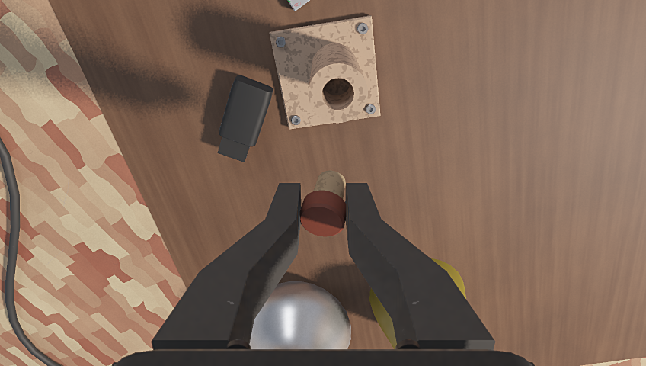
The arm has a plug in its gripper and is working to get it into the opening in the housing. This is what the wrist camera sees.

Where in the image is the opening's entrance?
x=338, y=94
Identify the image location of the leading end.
x=331, y=181
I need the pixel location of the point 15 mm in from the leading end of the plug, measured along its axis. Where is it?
x=325, y=204
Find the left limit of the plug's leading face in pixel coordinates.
x=317, y=180
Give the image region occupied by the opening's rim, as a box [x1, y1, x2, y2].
[321, 77, 354, 109]
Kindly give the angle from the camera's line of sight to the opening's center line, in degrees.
14.5
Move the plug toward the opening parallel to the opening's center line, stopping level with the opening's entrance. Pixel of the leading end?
x=331, y=172
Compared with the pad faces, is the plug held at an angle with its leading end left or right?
right
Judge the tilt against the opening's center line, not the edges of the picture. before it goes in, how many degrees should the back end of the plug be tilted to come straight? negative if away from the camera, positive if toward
+12.4°
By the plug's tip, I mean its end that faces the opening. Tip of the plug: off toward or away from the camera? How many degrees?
Toward, 12.4°
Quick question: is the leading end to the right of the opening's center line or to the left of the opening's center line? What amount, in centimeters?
0.6 cm left
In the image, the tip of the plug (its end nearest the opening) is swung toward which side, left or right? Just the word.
right
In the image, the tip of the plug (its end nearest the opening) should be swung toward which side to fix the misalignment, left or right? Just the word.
left
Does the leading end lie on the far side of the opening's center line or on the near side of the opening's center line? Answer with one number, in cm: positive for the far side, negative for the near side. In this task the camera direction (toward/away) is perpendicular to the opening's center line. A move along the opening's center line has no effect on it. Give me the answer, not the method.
3.7
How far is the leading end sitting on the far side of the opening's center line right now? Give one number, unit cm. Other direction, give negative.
3.7
